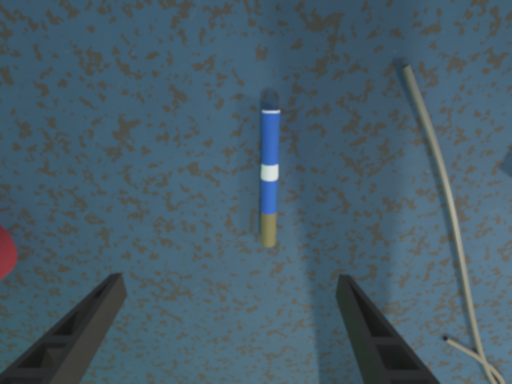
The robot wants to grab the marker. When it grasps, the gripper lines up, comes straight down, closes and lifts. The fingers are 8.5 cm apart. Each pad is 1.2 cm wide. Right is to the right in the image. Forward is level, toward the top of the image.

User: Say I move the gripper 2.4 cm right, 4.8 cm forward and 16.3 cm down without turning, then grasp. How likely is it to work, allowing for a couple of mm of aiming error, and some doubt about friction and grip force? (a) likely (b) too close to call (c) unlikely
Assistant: b

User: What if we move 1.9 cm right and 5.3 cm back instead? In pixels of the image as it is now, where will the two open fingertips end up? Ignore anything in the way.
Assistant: [186, 368] and [362, 368]

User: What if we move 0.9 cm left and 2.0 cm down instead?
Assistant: [124, 252] and [306, 253]
